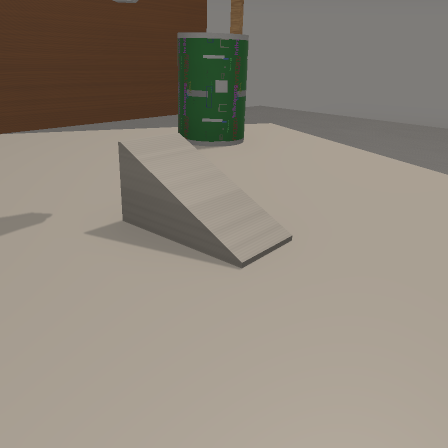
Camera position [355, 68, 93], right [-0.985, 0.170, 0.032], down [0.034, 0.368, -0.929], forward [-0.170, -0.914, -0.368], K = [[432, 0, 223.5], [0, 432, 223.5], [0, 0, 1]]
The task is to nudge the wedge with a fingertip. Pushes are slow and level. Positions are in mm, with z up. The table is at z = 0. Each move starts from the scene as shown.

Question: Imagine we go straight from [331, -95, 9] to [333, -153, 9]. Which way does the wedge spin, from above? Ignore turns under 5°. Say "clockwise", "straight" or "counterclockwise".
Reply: counterclockwise

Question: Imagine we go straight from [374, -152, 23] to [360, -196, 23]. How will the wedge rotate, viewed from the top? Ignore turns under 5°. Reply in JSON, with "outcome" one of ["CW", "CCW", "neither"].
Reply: {"outcome": "CW"}

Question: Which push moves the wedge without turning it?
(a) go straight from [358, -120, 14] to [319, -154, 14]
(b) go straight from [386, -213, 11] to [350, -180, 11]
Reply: (b)

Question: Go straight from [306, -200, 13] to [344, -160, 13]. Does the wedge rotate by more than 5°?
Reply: Yes.

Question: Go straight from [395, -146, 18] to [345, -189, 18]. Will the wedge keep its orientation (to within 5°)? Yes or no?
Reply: No

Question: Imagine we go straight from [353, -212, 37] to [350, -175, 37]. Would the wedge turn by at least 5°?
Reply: Yes

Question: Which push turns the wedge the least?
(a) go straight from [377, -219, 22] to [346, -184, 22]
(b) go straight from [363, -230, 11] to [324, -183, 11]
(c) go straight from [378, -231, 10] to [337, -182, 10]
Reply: (a)

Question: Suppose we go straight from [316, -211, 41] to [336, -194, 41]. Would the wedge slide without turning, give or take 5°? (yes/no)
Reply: no

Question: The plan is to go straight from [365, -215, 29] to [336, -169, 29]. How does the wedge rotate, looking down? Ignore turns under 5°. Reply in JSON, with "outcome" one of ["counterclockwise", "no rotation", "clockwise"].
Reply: {"outcome": "no rotation"}

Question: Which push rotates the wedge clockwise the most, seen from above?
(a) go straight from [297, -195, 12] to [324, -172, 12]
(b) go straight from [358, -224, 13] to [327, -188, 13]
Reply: (b)
